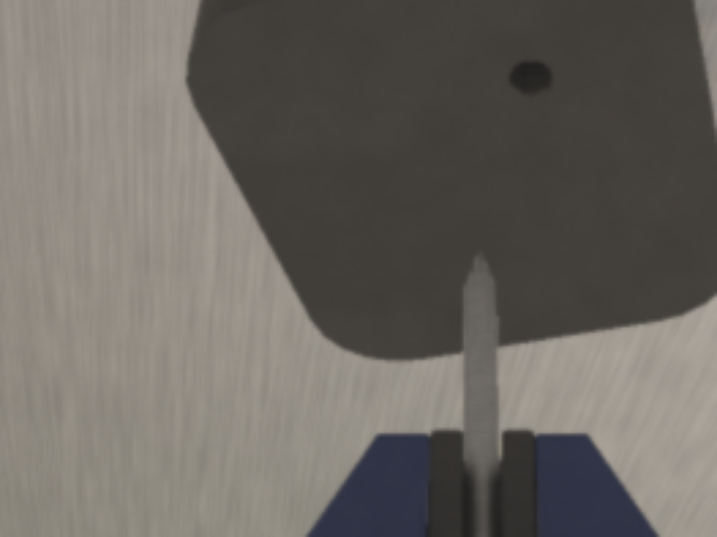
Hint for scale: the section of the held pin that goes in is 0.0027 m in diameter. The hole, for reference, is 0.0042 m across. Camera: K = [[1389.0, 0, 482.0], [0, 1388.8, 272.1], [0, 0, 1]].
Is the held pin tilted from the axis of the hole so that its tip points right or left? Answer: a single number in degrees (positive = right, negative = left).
-0.5
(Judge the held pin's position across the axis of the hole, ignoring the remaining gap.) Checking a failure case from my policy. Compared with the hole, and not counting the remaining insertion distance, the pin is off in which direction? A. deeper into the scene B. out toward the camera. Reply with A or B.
B
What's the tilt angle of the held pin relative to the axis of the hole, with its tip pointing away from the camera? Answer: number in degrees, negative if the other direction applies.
1.1
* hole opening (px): x=530, y=78
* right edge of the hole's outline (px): x=551, y=78
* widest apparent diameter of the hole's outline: 42 px
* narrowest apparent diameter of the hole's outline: 32 px
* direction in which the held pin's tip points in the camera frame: [-0.01, -0.73, 0.68]
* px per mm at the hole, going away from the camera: 7.8
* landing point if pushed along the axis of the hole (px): x=480, y=66
